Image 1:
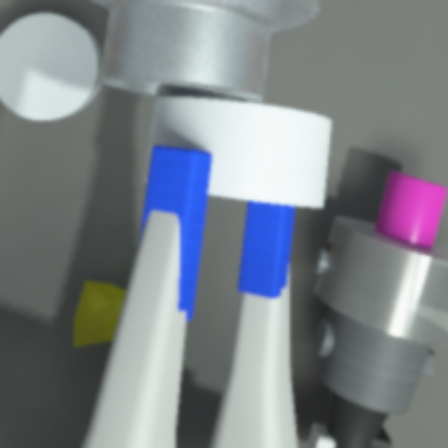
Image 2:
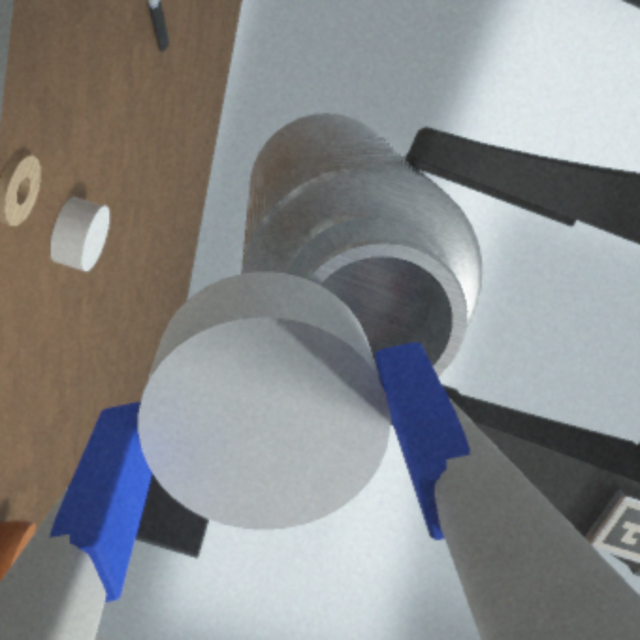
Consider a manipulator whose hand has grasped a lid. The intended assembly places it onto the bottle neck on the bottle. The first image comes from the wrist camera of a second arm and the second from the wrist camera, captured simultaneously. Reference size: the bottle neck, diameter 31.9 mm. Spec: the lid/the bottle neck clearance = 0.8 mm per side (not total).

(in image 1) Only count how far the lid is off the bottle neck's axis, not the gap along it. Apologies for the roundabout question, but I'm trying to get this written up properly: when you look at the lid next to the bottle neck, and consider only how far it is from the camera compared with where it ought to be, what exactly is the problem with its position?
It's too far from the camera
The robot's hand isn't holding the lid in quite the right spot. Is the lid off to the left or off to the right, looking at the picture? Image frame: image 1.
It's off to the right.
